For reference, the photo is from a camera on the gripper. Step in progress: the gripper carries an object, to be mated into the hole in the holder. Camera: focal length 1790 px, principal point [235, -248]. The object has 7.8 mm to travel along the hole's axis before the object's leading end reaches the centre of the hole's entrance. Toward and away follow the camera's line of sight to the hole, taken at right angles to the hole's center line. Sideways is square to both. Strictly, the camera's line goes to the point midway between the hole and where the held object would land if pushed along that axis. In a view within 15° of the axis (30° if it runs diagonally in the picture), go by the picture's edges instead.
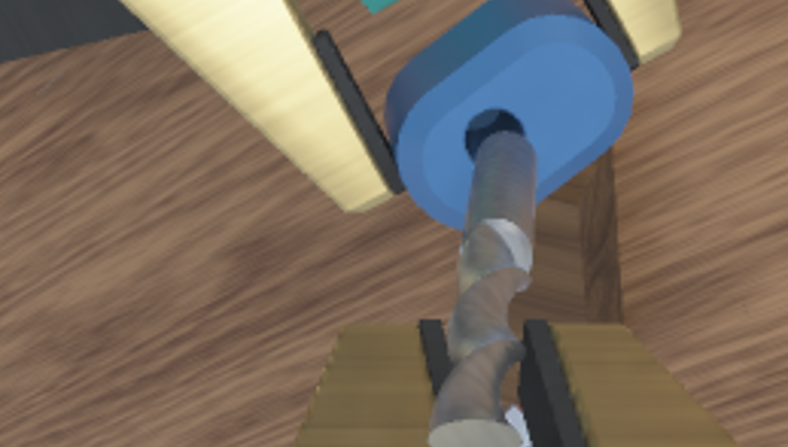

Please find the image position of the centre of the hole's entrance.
[495, 139]
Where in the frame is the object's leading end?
[506, 159]
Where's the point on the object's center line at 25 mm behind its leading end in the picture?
[497, 238]
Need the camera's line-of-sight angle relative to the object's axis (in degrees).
16
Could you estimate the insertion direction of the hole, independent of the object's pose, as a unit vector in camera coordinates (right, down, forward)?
[0.00, -0.05, 1.00]
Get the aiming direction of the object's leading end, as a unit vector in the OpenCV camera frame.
[0.18, -0.05, 0.98]
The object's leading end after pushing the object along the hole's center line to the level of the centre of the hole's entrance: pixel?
[495, 139]
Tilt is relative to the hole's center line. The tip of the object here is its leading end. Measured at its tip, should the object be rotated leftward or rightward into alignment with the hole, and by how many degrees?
Leftward, 9°
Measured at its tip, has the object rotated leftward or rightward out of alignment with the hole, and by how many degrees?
Rightward, 9°
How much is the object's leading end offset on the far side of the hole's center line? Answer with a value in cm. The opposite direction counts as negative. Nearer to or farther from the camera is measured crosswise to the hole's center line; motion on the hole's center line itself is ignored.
-0.01
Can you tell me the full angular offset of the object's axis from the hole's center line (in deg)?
11
